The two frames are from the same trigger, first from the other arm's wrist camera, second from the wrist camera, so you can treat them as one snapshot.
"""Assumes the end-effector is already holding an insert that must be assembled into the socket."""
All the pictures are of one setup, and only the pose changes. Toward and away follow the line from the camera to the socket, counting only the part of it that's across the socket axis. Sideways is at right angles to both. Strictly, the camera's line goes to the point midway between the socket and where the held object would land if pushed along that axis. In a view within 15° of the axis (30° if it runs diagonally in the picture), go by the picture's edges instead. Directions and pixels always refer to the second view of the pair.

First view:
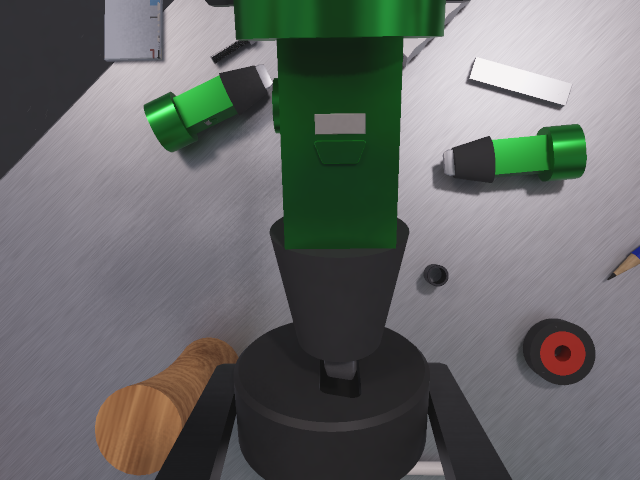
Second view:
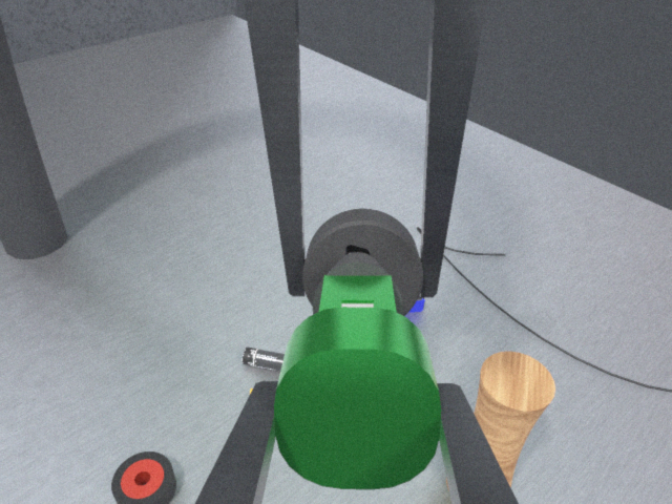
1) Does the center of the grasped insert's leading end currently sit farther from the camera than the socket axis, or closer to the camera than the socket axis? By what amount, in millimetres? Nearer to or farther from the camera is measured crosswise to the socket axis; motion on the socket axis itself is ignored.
0.0 mm
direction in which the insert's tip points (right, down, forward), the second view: [0.04, -0.33, 0.94]

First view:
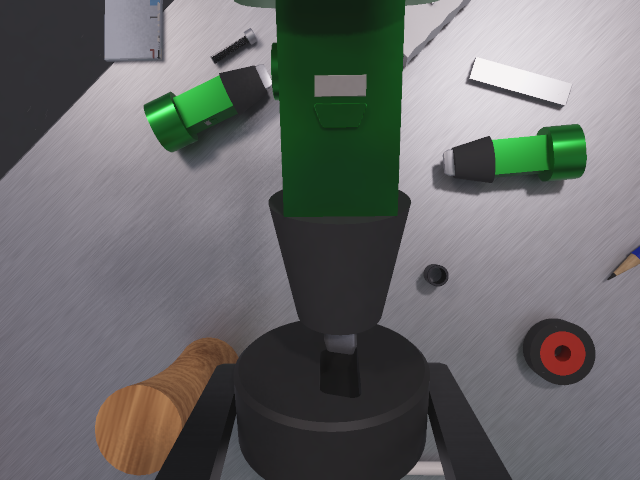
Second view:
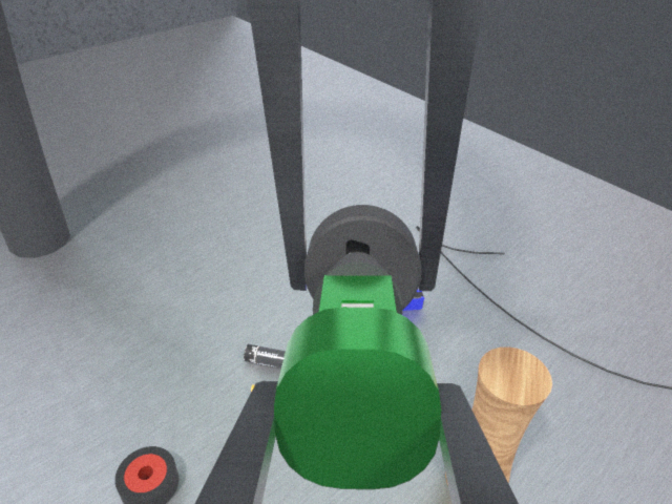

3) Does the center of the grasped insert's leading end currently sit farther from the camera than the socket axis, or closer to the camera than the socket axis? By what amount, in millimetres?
closer, 0.1 mm
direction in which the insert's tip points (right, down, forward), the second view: [0.04, -0.33, 0.94]

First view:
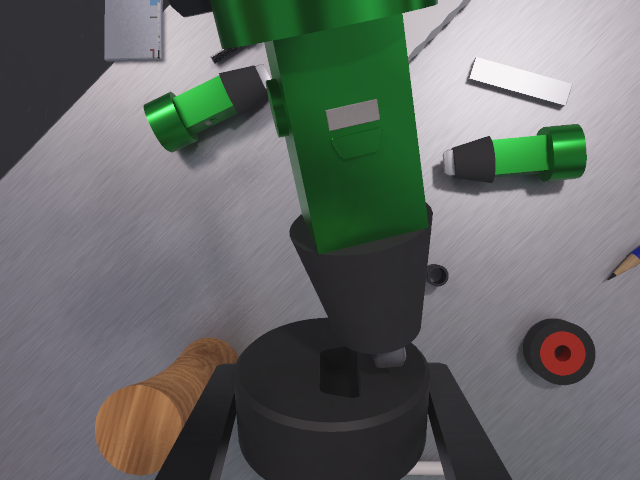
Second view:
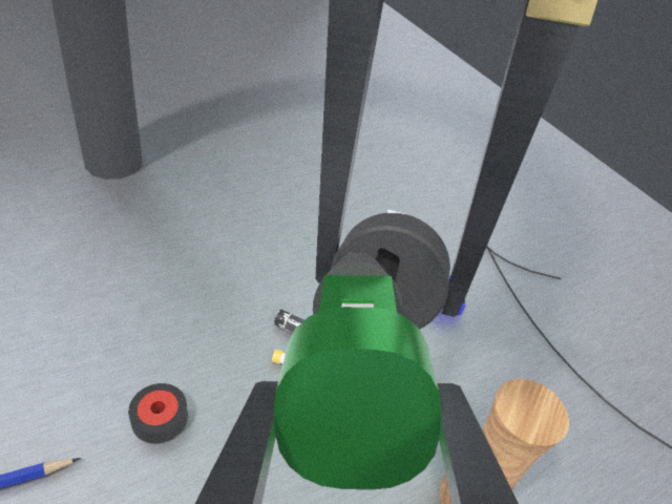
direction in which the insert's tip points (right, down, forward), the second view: [0.04, -0.33, 0.94]

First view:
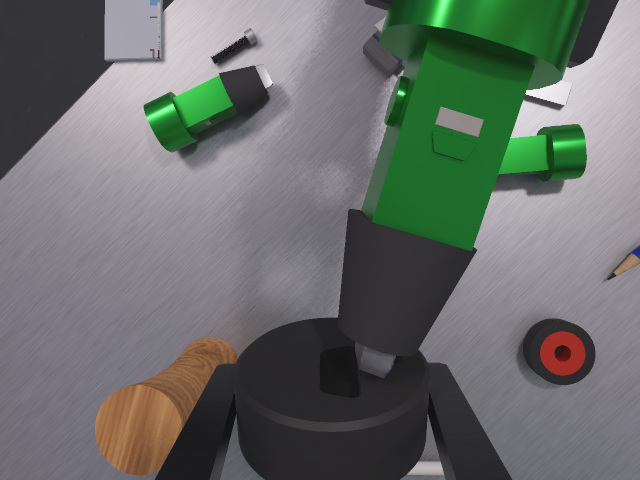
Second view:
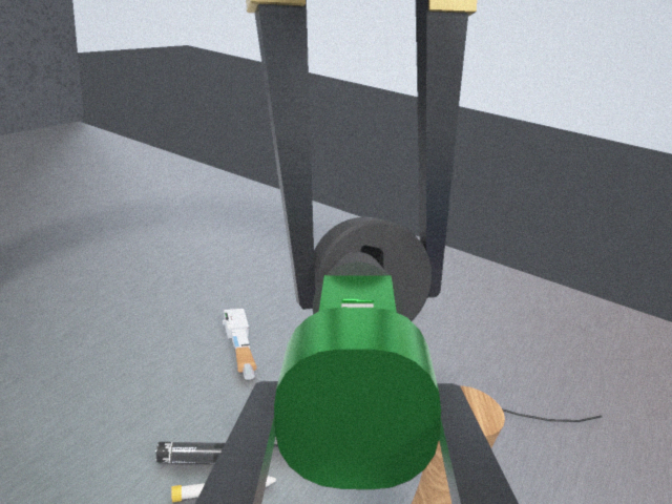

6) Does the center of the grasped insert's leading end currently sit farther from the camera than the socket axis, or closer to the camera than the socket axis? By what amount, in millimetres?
closer, 5.1 mm
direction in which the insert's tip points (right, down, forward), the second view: [0.04, -0.33, 0.94]

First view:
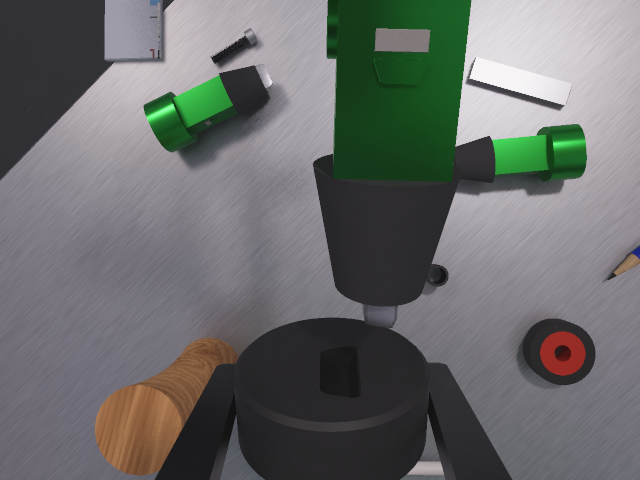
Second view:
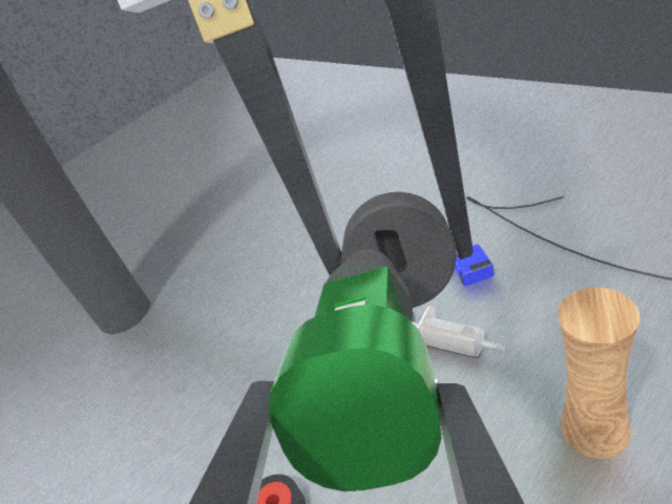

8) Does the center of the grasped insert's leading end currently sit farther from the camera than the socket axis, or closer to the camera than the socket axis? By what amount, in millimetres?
farther, 0.7 mm
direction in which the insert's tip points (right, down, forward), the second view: [0.10, -0.35, 0.93]
